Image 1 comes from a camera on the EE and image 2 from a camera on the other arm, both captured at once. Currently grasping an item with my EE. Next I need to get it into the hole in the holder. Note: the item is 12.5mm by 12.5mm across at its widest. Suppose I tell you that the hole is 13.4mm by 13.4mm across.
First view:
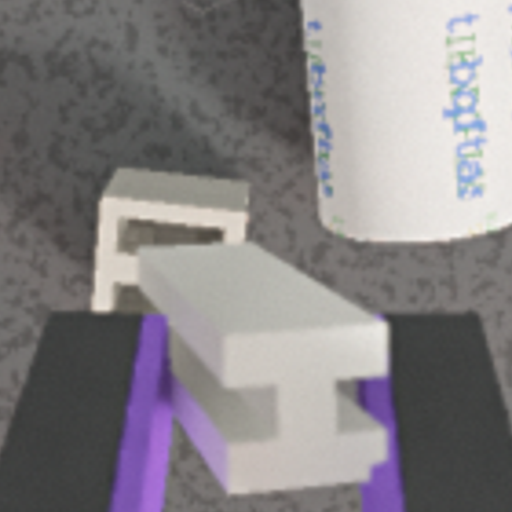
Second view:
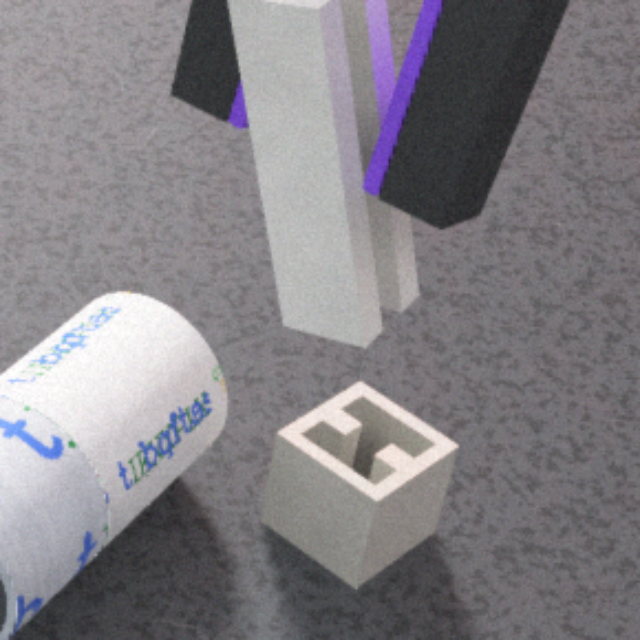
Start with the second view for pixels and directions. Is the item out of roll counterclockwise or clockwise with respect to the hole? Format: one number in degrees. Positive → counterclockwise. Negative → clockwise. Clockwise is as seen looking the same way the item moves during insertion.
6

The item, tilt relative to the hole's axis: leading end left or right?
right

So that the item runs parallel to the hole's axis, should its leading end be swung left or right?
left

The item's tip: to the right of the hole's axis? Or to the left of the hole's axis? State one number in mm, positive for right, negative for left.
-5.9
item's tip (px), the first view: [195, 302]
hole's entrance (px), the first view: [167, 273]
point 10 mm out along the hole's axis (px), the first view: [159, 299]
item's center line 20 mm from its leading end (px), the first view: [236, 341]
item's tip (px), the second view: [351, 310]
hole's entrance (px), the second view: [368, 439]
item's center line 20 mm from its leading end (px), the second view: [331, 171]
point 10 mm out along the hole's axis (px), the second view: [382, 381]
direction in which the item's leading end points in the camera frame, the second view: [0.17, 0.73, 0.66]
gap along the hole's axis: 20.5 mm
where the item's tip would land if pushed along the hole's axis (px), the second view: [325, 433]
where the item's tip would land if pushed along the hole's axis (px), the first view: [207, 249]
